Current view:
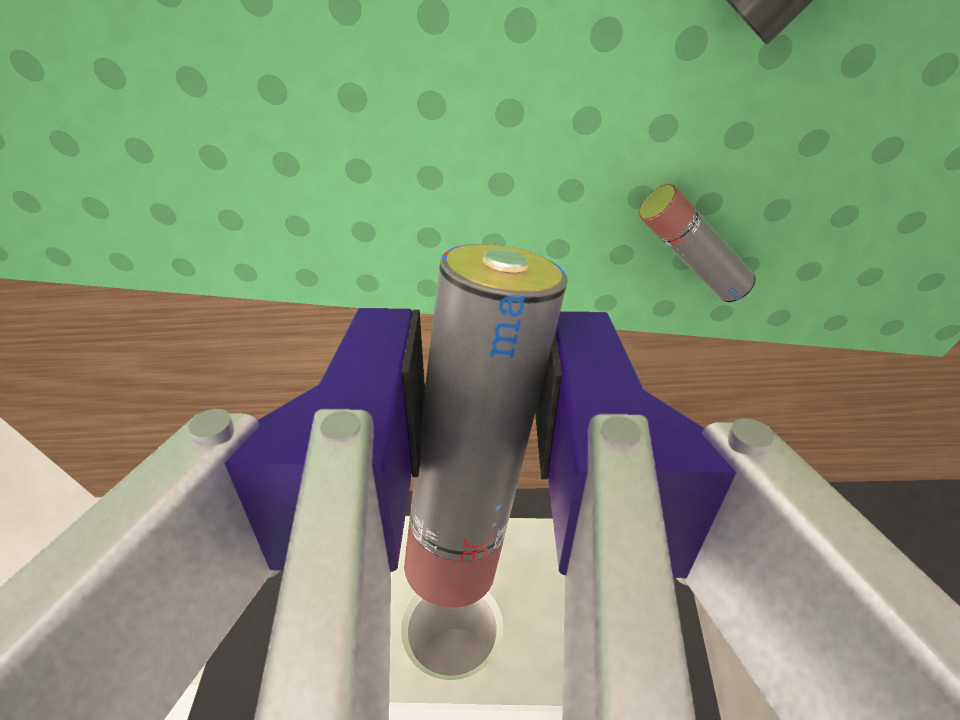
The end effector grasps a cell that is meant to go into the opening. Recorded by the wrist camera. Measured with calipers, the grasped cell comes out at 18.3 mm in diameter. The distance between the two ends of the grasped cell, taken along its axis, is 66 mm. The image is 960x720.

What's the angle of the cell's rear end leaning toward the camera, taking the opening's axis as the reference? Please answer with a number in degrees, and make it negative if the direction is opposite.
-7.2

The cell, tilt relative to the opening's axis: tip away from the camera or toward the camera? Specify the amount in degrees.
7.2° toward

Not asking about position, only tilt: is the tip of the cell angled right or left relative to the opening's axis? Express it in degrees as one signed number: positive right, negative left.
-8.4

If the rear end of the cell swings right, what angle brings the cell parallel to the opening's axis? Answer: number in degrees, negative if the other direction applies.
-8.4

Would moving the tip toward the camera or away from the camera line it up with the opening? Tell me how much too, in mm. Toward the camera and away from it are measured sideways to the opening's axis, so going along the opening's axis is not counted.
0.2 mm away

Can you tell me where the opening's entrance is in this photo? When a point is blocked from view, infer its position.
[452, 625]

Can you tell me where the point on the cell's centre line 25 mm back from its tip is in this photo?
[466, 475]

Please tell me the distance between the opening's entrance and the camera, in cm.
14.1 cm

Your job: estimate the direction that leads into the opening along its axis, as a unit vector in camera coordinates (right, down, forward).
[-0.01, 0.78, 0.63]

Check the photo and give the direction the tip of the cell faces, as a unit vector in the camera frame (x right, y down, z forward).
[-0.15, 0.85, 0.51]

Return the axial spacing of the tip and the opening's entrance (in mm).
24.6

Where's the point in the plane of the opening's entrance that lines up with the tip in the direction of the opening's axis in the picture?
[452, 626]

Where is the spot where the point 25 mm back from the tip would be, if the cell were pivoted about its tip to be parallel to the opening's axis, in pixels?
[446, 489]
